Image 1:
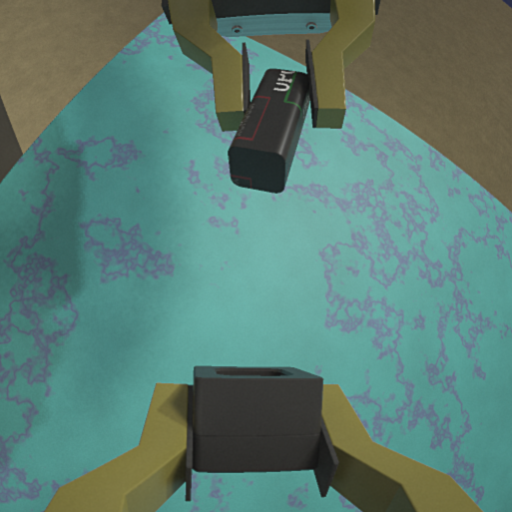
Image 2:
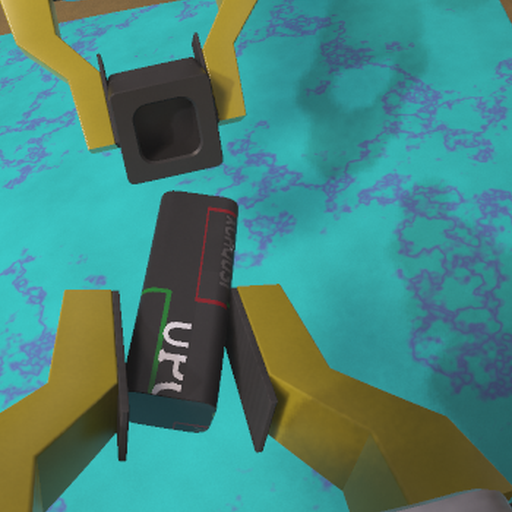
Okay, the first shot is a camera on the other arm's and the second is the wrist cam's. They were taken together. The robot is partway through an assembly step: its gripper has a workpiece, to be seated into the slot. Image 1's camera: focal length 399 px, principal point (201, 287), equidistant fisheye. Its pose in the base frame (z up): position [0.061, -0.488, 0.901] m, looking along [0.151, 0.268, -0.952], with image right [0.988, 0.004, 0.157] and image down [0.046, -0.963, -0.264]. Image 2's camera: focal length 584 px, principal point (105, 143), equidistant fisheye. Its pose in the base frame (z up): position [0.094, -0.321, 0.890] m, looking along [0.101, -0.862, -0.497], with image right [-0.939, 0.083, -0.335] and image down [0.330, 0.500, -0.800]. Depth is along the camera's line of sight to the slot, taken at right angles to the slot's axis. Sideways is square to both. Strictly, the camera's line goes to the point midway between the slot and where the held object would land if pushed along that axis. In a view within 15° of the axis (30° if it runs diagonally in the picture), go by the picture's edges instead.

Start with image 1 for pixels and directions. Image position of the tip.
(256, 170)
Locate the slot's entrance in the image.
(252, 371)
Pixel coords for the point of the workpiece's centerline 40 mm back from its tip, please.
(283, 98)
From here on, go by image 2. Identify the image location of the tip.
(197, 218)
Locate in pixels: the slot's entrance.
(168, 131)
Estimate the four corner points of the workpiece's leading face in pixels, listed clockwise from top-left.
(161, 187), (241, 198), (230, 246), (158, 236)
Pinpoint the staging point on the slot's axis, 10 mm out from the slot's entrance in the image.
(172, 142)
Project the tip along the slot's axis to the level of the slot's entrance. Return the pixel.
(166, 130)
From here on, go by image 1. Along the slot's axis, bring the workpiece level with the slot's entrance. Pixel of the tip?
(254, 371)
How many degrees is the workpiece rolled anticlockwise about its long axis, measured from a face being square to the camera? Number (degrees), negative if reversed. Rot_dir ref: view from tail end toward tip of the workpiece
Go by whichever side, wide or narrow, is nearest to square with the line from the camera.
-16
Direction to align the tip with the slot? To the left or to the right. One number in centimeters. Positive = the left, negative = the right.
0.07
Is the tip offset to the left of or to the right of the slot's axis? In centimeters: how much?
right, 0.07 cm
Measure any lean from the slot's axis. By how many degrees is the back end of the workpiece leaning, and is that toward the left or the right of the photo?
15°, toward the right.
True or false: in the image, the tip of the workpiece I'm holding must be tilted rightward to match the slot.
True
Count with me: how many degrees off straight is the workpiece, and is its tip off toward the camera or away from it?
22 degrees, toward the camera.
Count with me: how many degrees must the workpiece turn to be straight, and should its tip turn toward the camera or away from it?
22 degrees, away from the camera.
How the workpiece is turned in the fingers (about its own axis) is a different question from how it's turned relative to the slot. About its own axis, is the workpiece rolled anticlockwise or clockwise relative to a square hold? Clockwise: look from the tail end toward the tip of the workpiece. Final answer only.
anticlockwise
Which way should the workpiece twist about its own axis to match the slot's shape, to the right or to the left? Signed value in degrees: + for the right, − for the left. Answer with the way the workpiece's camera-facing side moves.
13
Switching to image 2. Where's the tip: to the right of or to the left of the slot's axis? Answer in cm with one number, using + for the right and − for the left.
-0.06
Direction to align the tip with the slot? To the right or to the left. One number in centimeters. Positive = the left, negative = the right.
-0.06
